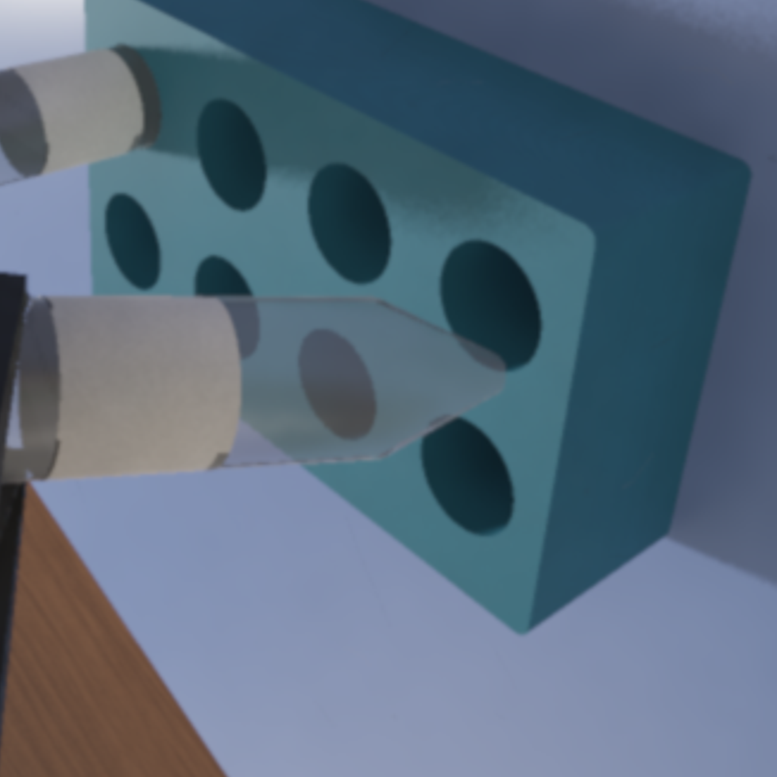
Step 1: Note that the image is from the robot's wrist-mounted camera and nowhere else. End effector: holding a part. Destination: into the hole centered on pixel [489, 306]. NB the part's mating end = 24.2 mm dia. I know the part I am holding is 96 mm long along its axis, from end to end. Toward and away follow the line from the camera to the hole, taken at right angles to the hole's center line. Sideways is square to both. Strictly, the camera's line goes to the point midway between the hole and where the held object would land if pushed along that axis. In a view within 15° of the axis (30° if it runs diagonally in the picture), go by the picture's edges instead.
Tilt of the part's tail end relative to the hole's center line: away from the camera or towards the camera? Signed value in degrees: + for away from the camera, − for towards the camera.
7
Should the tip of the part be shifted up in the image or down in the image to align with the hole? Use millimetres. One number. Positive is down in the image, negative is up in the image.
-10.6
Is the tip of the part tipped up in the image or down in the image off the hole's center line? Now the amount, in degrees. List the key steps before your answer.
Tip at (495, 373)
50 mm back along its center line: (192, 383)
If it were straight, that would be at (241, 499)
The difference has a component of 127.2 px up in the image
At about 7.35 px/mm, that's 127.2 / 7.35 = 17.3 mm
Its tail end leans asin(17.3 / 50) = 20° that way, so its tip points down in the image
=> 20° down
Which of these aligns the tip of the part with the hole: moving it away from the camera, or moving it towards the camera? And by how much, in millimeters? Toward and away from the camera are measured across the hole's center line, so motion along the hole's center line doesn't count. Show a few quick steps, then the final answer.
Tip at (495, 373), hole at (489, 306)
Gap along the axis ≈ 19.1 mm
Pushed straight in, it lands at (572, 335)
Its miss has a component of 63.1 px towards the camera
Scale that way ≈ 3.98 px/mm
Offset = 63.1 / 3.98 = 15.9 mm
=> 15.9 mm away
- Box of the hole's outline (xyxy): [439, 239, 541, 371]
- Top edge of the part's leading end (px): (492, 355)
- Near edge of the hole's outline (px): (532, 284)
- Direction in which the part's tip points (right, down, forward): [0.87, 0.03, 0.48]
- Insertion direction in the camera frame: [0.71, -0.26, 0.65]
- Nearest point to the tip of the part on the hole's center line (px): (411, 340)
